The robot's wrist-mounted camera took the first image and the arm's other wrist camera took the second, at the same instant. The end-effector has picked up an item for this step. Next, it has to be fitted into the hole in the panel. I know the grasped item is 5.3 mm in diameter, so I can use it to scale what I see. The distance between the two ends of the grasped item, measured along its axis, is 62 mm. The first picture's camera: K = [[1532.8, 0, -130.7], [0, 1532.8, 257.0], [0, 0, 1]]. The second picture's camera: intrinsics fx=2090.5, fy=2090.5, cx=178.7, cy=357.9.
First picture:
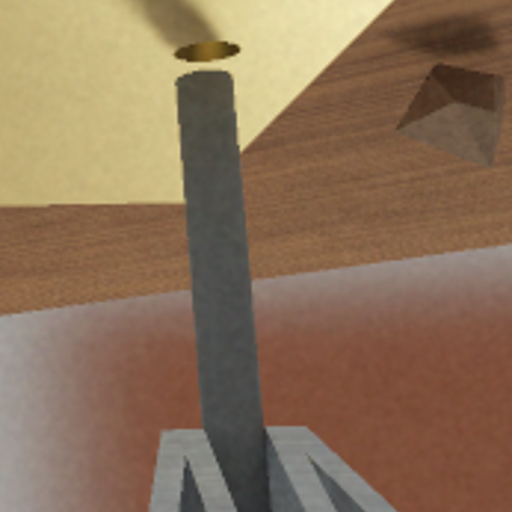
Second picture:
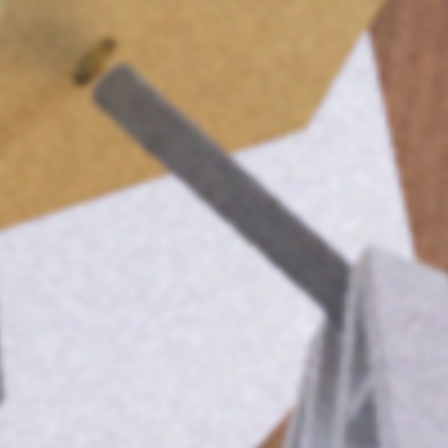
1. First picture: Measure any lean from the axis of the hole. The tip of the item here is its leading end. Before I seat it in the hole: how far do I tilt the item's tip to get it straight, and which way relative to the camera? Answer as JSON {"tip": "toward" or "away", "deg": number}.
{"tip": "toward", "deg": 5}

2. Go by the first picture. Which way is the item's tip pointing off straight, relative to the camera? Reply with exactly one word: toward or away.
away
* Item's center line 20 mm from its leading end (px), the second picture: [247, 206]
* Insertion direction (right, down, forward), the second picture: [-0.73, -0.63, 0.28]
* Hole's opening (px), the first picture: [207, 52]

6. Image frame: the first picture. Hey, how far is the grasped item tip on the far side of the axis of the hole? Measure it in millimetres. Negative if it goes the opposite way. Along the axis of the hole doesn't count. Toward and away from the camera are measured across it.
-0.4
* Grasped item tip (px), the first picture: [203, 80]
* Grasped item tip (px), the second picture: [110, 83]
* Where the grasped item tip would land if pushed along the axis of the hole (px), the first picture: [202, 51]
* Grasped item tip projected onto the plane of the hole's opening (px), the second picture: [90, 67]

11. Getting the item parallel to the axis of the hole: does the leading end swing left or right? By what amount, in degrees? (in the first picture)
Right, 1°

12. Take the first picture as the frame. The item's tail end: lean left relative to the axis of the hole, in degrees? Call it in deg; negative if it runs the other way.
-1
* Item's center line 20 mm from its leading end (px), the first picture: [221, 287]
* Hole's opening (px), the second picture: [94, 62]
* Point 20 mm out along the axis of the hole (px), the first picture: [220, 261]
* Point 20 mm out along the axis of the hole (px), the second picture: [240, 181]
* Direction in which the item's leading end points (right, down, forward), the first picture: [-0.02, -0.96, 0.26]
